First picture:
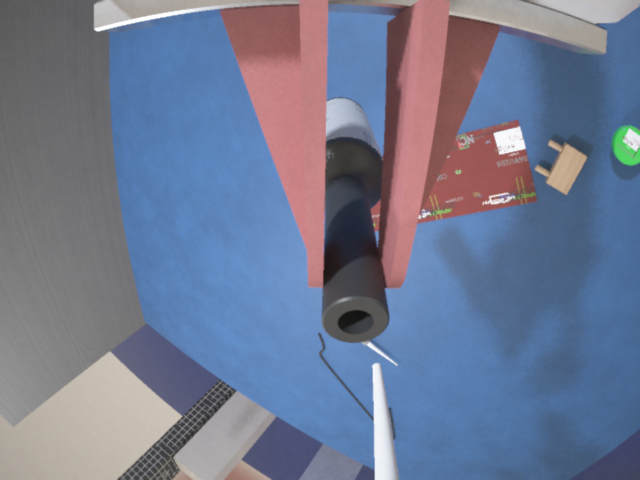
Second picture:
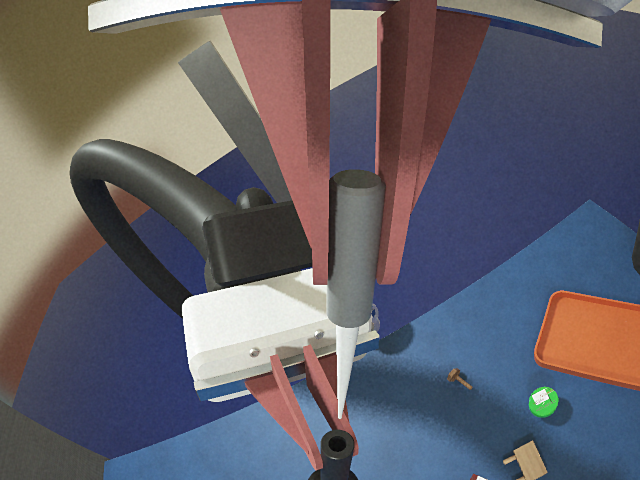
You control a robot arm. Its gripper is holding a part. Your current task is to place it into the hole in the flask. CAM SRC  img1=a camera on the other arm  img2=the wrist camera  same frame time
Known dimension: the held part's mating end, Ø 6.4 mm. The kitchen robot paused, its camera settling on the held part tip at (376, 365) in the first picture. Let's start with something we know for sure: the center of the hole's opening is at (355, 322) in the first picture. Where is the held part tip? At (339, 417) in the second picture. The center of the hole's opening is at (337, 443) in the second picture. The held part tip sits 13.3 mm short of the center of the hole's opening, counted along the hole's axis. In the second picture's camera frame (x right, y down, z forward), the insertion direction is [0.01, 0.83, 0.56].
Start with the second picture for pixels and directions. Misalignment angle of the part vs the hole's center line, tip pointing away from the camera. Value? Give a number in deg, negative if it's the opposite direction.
0
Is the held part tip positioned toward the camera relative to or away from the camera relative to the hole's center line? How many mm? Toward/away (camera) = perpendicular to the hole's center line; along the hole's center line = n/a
5 mm away
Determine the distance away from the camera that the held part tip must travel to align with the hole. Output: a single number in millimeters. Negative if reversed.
-5
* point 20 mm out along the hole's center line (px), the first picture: (360, 415)
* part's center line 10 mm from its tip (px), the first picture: (382, 421)
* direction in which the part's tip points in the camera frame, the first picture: [0.02, -0.56, 0.83]
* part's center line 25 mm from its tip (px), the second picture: (343, 380)
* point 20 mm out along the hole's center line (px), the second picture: (339, 421)
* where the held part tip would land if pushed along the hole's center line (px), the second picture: (338, 432)
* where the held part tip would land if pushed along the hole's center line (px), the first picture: (370, 306)
